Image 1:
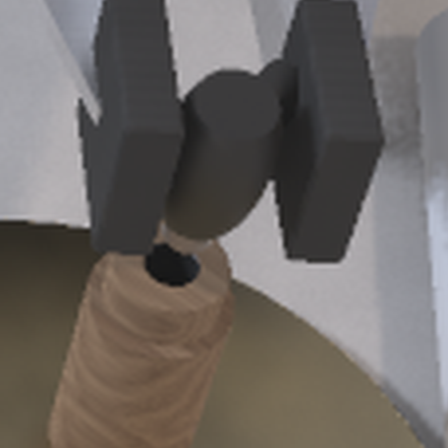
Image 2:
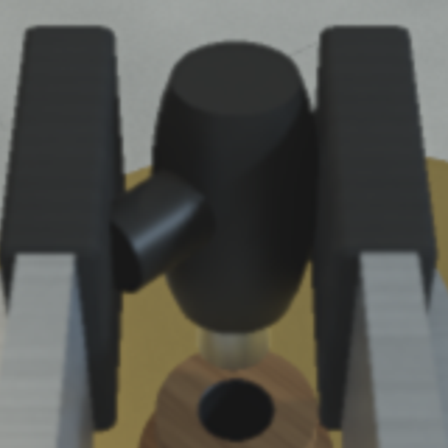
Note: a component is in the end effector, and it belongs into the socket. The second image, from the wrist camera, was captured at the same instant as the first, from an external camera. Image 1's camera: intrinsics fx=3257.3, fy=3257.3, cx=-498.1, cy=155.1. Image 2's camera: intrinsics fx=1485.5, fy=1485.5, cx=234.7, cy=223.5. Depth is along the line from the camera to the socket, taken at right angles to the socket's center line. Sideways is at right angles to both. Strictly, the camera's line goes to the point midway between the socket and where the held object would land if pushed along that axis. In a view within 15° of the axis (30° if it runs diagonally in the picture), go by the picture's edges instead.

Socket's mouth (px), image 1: [171, 264]
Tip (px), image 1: [186, 232]
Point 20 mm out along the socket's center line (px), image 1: [200, 169]
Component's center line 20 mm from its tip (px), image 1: [218, 150]
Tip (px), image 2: [233, 345]
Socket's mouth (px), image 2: [236, 409]
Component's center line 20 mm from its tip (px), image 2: [234, 179]
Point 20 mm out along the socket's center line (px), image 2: [238, 276]
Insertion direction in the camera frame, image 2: [-0.01, 0.68, 0.73]
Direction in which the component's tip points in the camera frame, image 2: [-0.01, 0.76, 0.65]
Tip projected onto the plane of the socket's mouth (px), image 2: [233, 398]
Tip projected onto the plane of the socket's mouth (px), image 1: [174, 272]
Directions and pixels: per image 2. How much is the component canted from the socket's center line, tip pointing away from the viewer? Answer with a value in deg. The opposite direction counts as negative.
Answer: -7
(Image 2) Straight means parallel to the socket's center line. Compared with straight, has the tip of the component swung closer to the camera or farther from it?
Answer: closer
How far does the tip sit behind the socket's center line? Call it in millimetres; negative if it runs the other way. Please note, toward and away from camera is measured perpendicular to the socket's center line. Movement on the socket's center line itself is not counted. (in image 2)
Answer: 1.3
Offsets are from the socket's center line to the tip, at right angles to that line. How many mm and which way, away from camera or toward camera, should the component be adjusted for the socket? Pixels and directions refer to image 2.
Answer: 1.3 mm toward the camera.
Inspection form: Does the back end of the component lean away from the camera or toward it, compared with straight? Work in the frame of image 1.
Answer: The back end leans 7° toward the camera.
